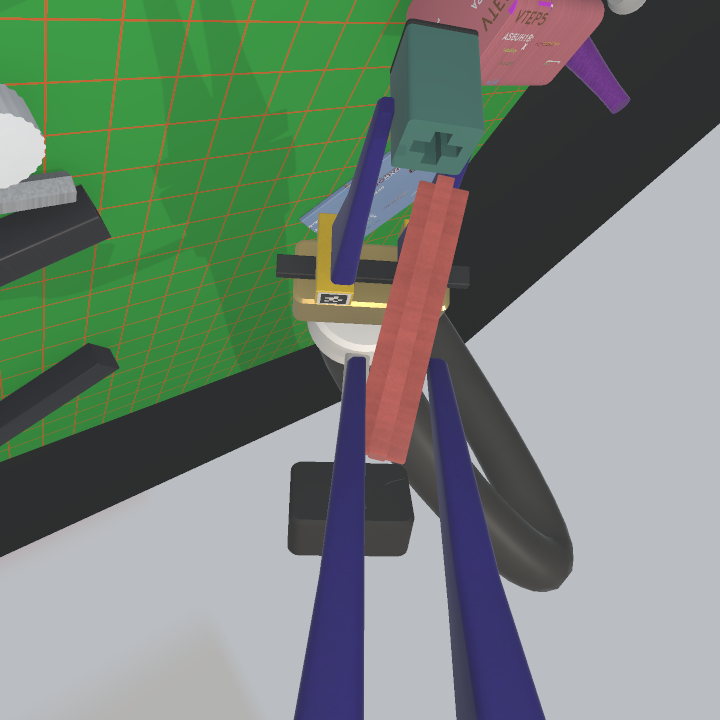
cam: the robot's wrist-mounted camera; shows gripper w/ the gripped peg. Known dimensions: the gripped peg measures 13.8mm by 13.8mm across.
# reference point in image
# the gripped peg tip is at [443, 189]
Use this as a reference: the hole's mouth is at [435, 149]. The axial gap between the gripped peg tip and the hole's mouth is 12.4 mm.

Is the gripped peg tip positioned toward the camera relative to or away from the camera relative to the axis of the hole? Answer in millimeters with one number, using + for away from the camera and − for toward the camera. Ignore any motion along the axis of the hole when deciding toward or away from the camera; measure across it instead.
1
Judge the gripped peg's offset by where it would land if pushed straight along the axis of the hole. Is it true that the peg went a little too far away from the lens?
Yes
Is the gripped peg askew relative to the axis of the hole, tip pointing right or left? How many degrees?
Right, 14 degrees
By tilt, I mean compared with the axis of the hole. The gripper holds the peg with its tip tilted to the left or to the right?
The tip is tilted to the right.
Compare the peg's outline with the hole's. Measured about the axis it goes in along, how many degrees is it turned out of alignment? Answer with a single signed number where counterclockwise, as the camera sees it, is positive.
+12 degrees
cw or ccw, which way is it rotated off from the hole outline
ccw
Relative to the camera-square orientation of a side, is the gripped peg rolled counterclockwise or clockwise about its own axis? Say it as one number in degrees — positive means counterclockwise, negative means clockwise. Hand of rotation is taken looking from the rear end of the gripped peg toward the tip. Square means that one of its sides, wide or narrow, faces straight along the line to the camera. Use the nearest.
0
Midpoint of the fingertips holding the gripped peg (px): [396, 365]
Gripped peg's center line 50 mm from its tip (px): [401, 358]
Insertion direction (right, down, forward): [0.01, -0.95, 0.30]
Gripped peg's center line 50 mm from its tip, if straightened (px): [450, 362]
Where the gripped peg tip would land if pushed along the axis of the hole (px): [442, 151]
